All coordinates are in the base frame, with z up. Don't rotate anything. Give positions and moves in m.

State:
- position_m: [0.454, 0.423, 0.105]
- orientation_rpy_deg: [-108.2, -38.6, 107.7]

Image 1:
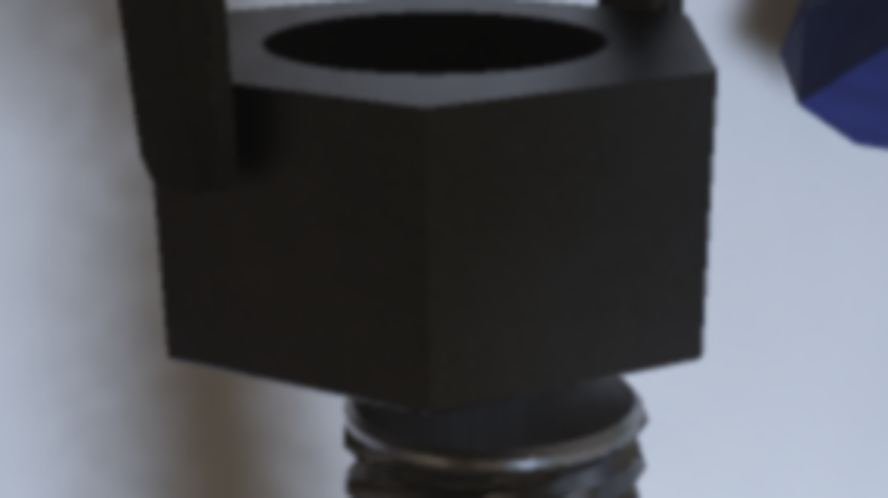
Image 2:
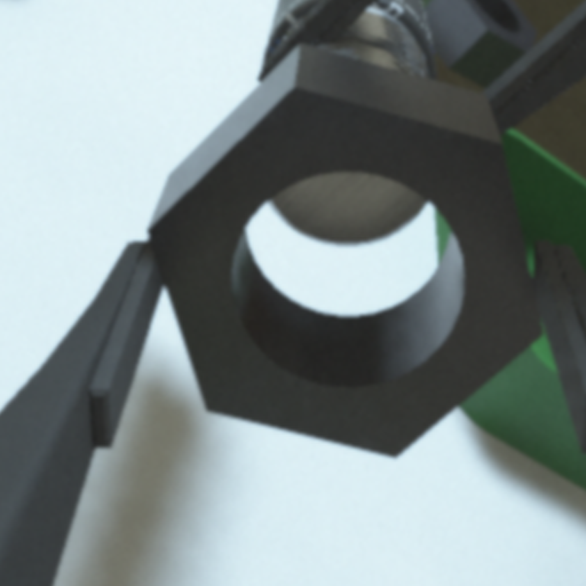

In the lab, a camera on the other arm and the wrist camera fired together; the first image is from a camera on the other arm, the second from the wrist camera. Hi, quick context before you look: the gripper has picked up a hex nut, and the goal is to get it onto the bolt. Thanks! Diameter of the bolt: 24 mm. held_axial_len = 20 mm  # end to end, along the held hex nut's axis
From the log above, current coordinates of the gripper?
[0.454, 0.423, 0.105]
